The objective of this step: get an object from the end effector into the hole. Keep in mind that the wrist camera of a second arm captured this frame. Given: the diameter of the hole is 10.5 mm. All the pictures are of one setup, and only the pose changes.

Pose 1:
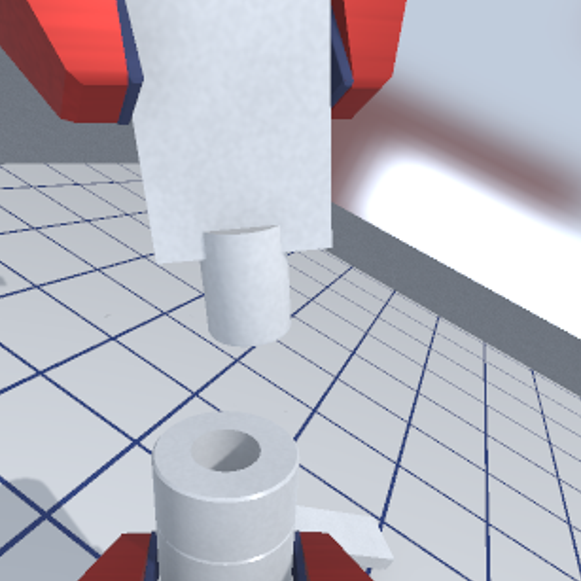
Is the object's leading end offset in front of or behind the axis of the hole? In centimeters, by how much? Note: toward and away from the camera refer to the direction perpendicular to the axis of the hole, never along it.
in front, 0.7 cm

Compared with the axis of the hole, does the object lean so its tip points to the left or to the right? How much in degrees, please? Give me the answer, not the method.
right, 5.6°

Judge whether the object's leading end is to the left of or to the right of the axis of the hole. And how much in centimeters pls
right, 0.3 cm

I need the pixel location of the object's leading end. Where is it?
[249, 327]

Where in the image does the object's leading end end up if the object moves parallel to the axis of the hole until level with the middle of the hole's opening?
[246, 481]

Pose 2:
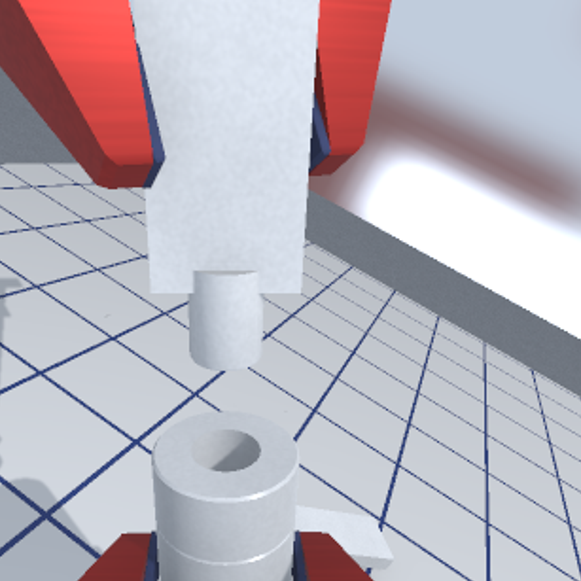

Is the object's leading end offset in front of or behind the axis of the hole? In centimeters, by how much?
0.0 cm

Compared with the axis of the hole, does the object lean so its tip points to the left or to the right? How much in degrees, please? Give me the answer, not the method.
0.0°

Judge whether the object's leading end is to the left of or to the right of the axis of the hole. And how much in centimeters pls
0.0 cm

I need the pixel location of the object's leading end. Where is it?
[225, 355]

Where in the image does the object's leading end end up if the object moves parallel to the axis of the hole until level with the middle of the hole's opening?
[225, 449]

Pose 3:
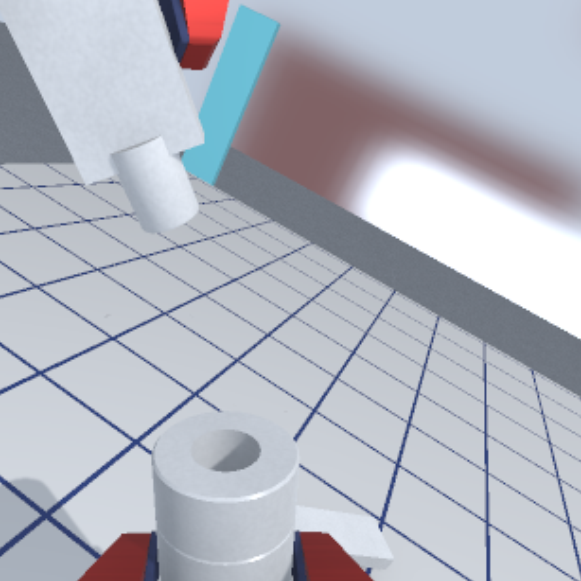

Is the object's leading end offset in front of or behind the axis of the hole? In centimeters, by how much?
behind, 2.1 cm

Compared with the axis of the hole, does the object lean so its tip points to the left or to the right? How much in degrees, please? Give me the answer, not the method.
right, 19.5°

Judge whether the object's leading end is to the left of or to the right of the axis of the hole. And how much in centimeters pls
left, 0.8 cm

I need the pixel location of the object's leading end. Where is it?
[171, 218]

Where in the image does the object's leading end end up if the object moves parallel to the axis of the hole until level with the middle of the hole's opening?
[177, 381]

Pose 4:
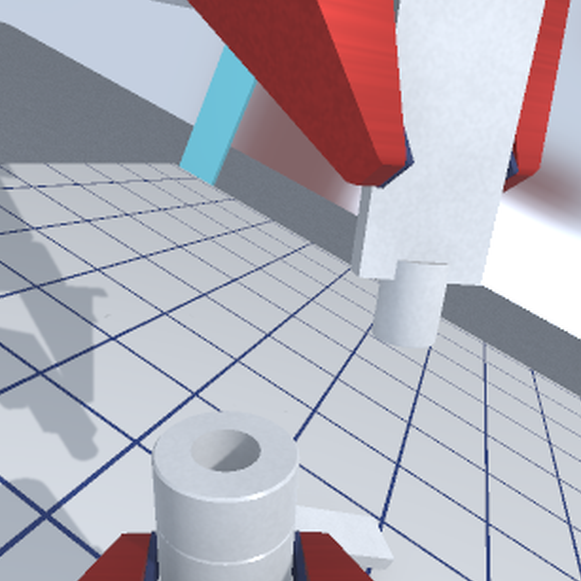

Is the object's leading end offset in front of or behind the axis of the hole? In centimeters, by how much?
behind, 1.8 cm

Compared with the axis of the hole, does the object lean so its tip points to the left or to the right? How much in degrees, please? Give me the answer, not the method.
left, 2.6°

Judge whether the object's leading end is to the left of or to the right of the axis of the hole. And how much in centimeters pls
right, 2.6 cm

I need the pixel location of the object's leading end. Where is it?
[402, 338]

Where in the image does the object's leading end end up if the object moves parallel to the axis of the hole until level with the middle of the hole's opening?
[392, 404]

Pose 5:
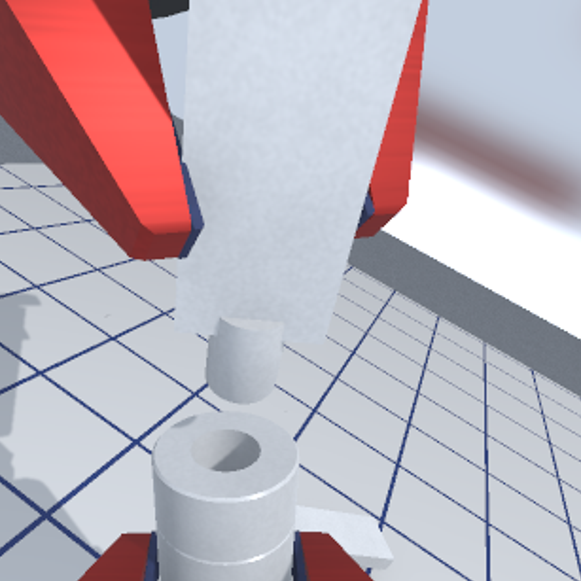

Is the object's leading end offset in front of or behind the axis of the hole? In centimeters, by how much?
0.0 cm

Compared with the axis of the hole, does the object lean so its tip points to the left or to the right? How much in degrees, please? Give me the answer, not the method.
left, 5.7°

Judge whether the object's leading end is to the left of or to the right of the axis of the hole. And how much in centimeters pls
right, 0.2 cm

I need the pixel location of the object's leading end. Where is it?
[240, 379]

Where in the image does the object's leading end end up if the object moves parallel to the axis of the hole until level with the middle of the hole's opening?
[239, 449]
